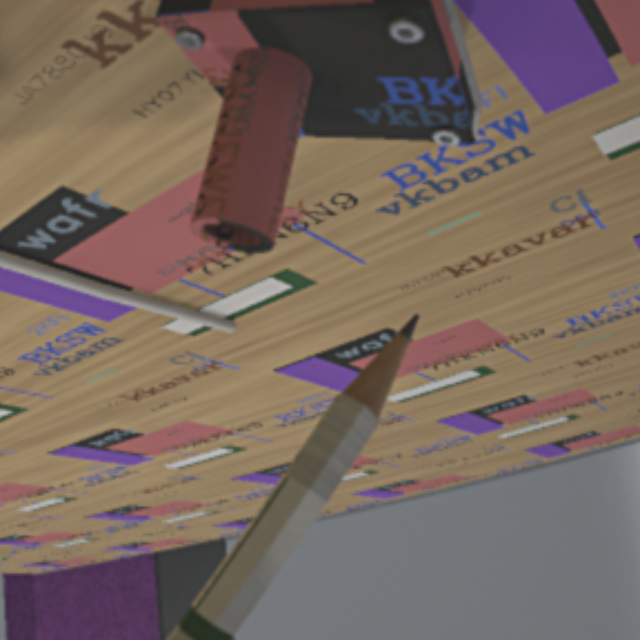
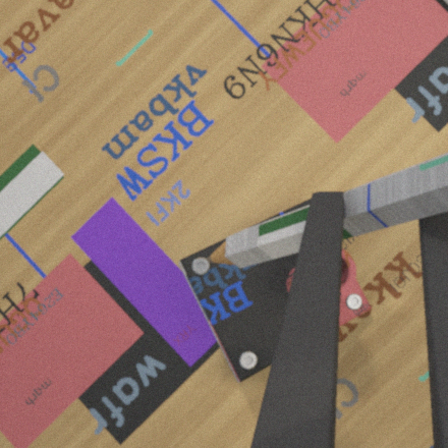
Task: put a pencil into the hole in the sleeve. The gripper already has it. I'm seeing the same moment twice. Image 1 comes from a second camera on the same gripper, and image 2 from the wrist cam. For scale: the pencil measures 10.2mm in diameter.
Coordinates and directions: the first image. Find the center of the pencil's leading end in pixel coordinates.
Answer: (417, 315)
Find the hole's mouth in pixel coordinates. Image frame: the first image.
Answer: (231, 236)
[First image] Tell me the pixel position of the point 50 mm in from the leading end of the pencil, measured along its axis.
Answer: (271, 536)
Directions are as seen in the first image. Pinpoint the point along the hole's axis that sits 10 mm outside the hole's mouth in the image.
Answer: (219, 286)
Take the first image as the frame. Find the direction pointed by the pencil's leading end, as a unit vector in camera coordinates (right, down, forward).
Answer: [0.58, -0.82, 0.06]
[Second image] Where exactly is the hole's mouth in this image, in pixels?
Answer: (331, 271)
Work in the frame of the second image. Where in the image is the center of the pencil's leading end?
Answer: (208, 259)
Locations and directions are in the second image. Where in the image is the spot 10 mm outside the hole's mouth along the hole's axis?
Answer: (339, 266)
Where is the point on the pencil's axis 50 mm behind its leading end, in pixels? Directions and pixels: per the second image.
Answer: (296, 231)
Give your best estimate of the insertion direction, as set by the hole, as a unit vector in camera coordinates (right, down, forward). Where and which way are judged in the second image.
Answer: [-0.28, 0.23, 0.93]
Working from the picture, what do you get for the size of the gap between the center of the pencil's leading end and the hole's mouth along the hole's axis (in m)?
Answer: 0.0050 m
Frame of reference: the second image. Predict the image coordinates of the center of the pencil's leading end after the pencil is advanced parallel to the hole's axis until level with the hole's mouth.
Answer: (207, 262)
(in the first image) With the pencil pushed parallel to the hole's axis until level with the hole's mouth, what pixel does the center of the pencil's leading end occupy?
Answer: (422, 290)
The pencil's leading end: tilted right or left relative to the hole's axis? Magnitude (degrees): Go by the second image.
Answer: left, 21°
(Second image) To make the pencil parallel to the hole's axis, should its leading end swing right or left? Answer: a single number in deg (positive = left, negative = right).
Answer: -21
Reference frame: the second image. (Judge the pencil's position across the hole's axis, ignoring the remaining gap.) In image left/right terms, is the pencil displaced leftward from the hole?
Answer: Yes
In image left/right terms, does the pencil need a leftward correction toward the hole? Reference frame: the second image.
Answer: No
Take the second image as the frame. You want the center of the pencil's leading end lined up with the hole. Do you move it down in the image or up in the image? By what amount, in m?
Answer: down, 0.0011 m
